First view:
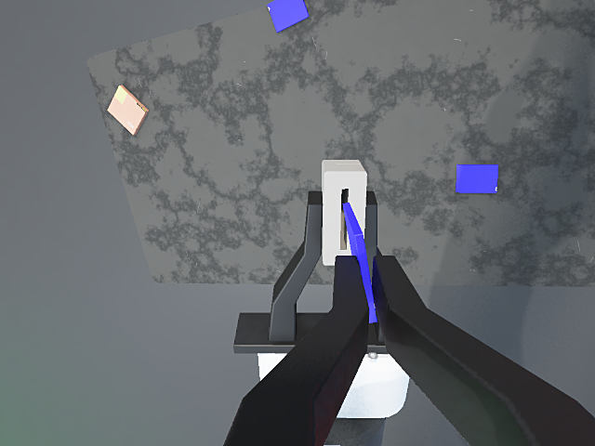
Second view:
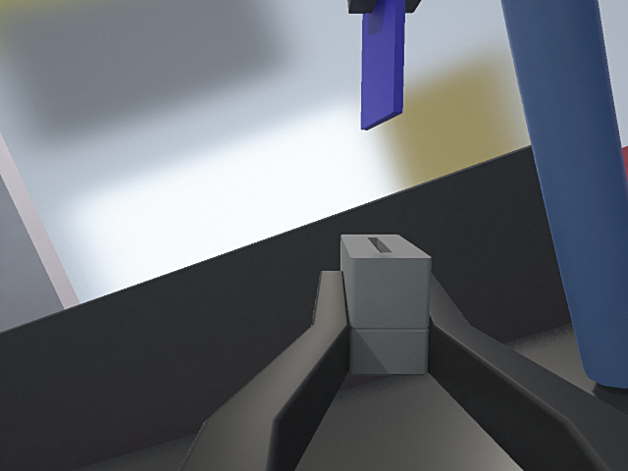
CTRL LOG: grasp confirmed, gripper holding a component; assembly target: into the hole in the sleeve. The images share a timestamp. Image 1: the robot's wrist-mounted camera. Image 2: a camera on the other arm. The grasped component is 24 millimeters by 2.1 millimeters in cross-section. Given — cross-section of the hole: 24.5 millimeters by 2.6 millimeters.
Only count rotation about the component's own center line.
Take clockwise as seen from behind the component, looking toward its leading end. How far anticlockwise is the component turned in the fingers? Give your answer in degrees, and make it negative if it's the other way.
11
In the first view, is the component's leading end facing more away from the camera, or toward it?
away
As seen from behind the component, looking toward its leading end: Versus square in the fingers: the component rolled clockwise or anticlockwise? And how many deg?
anticlockwise, 11°
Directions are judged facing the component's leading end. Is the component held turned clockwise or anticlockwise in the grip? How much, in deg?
clockwise, 11°
